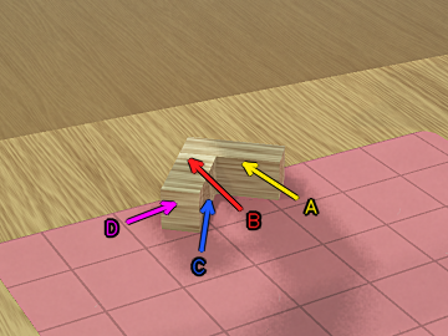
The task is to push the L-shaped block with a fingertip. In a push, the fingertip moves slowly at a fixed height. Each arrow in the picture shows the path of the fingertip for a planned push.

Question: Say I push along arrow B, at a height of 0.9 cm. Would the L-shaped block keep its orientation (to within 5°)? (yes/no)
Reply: no
